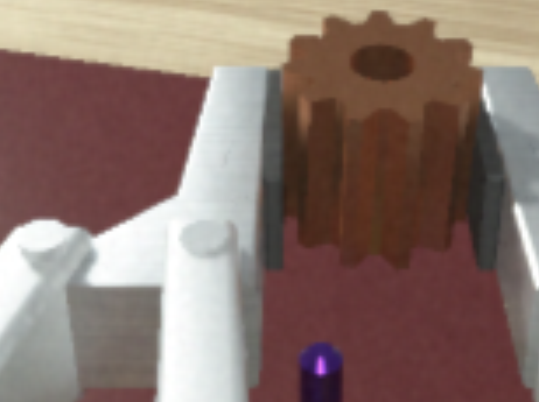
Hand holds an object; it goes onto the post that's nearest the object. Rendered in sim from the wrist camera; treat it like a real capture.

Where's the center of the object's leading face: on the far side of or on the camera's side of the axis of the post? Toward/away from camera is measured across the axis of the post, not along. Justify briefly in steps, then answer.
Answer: Leading end at (372, 205), post at (321, 350)
Gap along the axis ≈ 22.3 mm
Pushed straight on, it lands at (367, 345)
Its miss has a component of 6.5 px away from the camera
Scale that way ≈ 5.37 px/mm
Offset = 6.5 / 5.37 = 1.2 mm
Final answer: Far side

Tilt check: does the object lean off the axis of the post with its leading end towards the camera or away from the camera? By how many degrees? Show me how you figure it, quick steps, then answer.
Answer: Leading end at (372, 205)
20 mm back along its center line: (381, 69)
If it were straight, that would be at (377, 60)
The difference has a component of 8.1 px towards the camera
At about 4.22 px/mm, that's 8.1 / 4.22 = 1.9 mm
Its upper end leans asin(1.9 / 20) = 5° that way, so its leading end points away from the camera
Final answer: 5 degrees away

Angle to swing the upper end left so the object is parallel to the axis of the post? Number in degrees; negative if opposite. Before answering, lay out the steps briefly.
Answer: Leading end at (372, 205)
20 mm back along its center line: (381, 69)
If it were straight, that would be at (377, 60)
The difference has a component of 4.0 px right
At about 8.91 px/mm, that's 4.0 / 8.91 = 0.4 mm
Its upper end leans asin(0.4 / 20) = 1° that way, so its leading end points left
Final answer: 1

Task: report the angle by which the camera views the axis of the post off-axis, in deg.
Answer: 47

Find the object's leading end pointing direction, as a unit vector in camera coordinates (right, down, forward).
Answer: [-0.02, 0.84, 0.55]
